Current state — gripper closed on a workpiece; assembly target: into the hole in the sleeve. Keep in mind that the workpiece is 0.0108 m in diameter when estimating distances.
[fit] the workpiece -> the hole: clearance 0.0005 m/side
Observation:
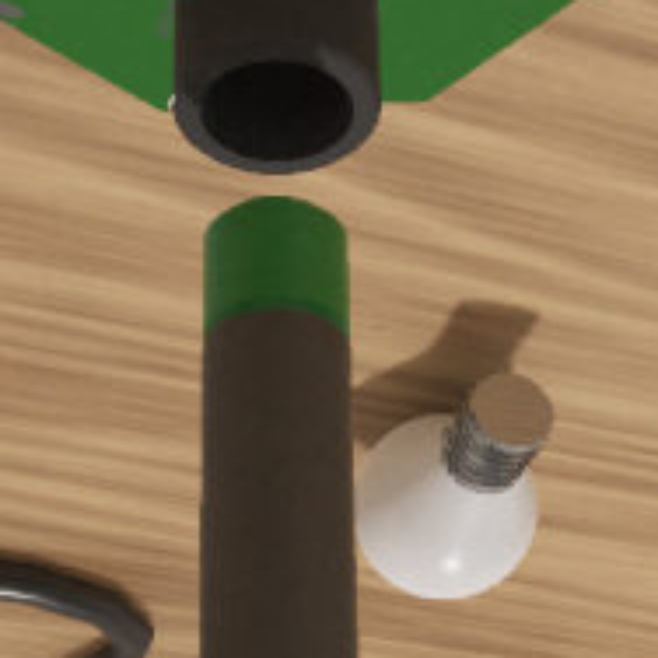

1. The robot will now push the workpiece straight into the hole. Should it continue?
Yes. It's lined up and straight, so slide it straight in.
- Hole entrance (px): (276, 112)
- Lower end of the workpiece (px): (275, 232)
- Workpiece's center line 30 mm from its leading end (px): (278, 594)
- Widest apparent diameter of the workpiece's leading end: 117 px
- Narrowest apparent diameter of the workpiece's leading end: 71 px
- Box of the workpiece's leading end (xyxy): [217, 195, 334, 266]
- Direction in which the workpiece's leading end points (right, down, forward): [-0.01, -0.92, 0.40]
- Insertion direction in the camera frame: [0.00, -0.92, 0.39]
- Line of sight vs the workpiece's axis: 54°
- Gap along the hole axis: 11 mm
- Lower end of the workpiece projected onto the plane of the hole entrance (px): (275, 114)
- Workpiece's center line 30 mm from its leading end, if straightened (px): (276, 596)
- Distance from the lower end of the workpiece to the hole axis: 0 mm
